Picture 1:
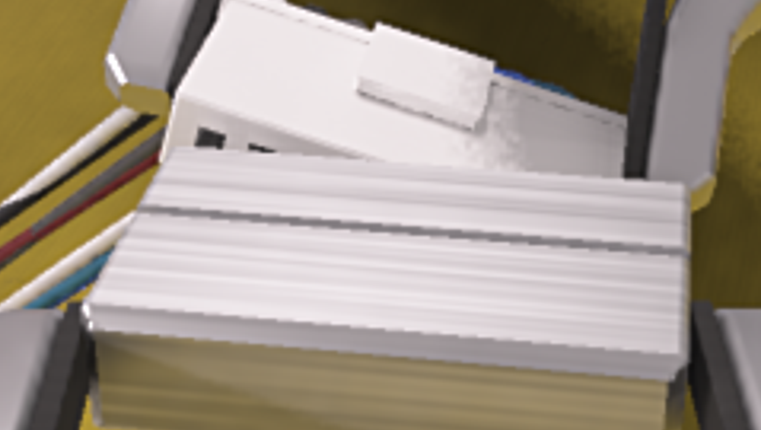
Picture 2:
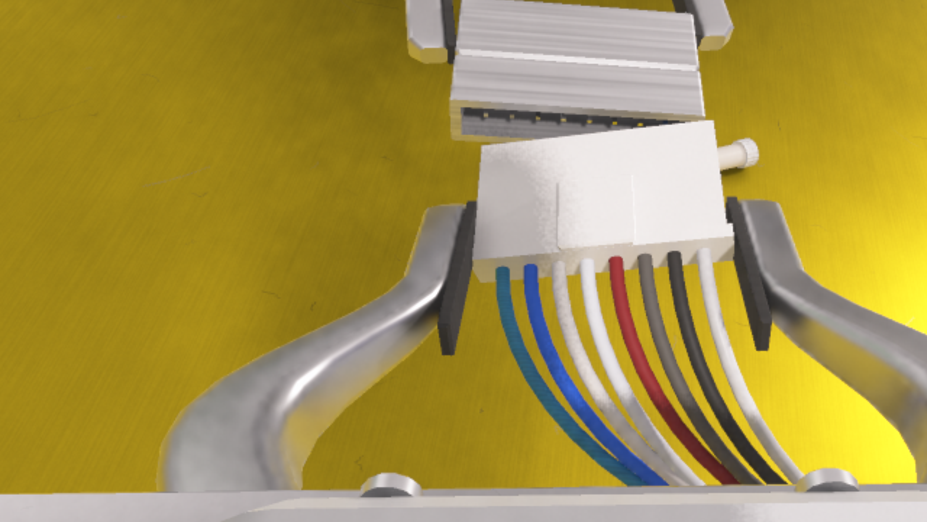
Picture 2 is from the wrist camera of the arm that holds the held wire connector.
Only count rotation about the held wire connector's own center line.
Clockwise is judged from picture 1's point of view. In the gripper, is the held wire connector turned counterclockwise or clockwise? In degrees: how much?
8.3 degrees clockwise

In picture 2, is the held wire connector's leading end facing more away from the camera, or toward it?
Away
